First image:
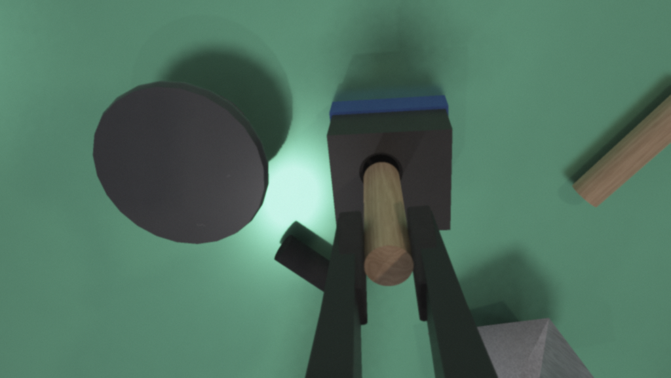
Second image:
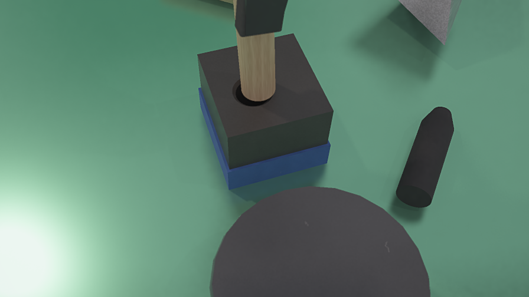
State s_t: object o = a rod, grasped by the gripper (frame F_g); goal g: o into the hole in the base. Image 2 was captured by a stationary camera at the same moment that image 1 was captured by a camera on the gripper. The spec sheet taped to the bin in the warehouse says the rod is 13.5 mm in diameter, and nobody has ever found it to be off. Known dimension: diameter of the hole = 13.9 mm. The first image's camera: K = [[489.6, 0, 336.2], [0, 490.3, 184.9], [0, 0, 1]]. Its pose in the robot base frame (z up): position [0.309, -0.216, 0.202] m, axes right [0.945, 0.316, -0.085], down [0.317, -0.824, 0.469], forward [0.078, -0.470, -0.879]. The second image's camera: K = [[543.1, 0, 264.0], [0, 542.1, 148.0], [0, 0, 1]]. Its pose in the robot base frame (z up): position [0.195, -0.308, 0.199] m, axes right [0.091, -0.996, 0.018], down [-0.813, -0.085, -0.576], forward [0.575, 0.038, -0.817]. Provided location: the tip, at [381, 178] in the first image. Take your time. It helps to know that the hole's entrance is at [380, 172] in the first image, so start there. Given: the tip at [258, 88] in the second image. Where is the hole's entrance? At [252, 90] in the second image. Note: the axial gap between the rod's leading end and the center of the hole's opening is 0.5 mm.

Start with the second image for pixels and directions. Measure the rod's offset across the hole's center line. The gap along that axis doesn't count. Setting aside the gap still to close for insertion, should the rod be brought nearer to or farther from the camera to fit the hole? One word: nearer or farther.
nearer
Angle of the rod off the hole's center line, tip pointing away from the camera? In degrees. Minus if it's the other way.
-2
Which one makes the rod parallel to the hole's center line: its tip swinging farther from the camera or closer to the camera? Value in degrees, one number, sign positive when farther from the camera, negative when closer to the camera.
2
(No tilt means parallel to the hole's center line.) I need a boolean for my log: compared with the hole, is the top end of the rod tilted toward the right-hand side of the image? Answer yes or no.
no
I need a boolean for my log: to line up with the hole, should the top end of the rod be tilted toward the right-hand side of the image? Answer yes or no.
yes
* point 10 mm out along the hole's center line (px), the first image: [380, 184]
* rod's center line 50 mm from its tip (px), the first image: [387, 251]
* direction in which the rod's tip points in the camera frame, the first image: [0.05, -0.43, 0.90]
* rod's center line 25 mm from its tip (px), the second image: [255, 41]
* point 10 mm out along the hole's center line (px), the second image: [252, 73]
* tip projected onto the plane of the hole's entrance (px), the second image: [258, 89]
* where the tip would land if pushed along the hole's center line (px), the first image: [381, 178]
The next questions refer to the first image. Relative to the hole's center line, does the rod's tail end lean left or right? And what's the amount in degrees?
right, 2°
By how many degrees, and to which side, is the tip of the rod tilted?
2° to the left
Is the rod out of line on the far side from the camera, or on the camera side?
On the far side from the camera, 2.3 mm.
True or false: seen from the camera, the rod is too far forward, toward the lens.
False
